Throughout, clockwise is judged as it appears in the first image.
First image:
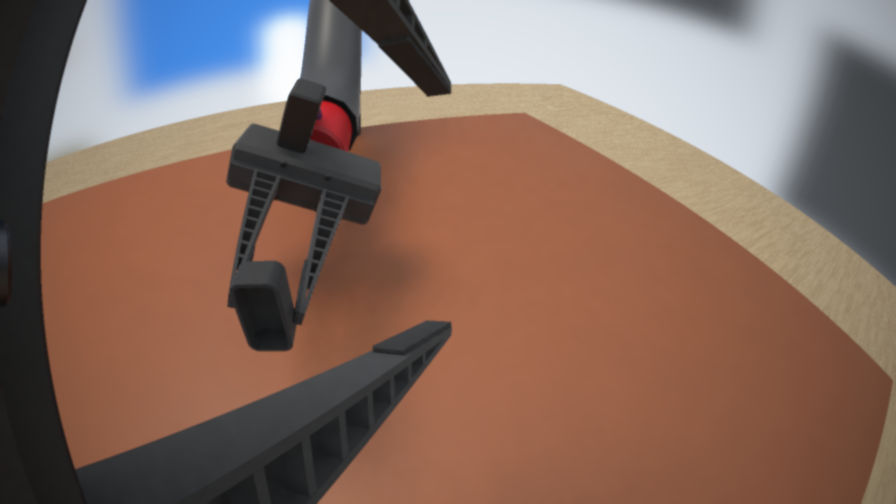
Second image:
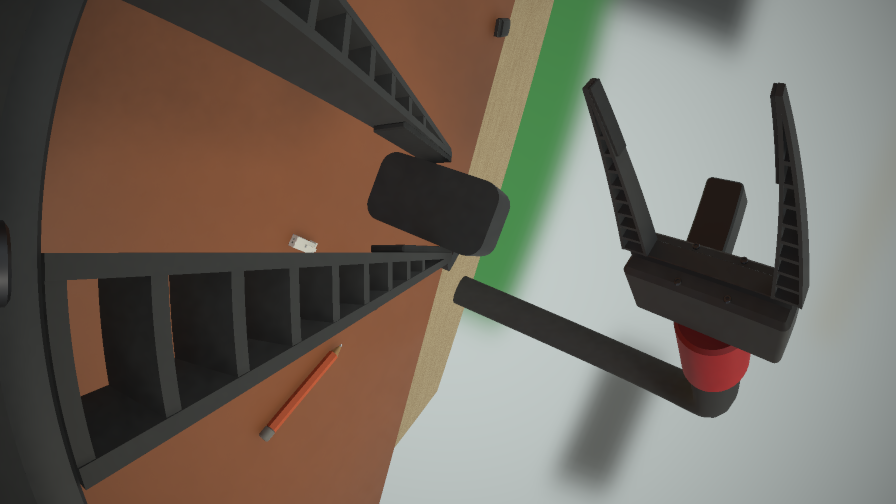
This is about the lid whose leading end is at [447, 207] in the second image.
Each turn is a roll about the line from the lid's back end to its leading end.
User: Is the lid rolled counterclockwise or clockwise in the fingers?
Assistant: counterclockwise
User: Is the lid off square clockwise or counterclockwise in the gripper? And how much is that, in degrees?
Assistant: counterclockwise, 21°
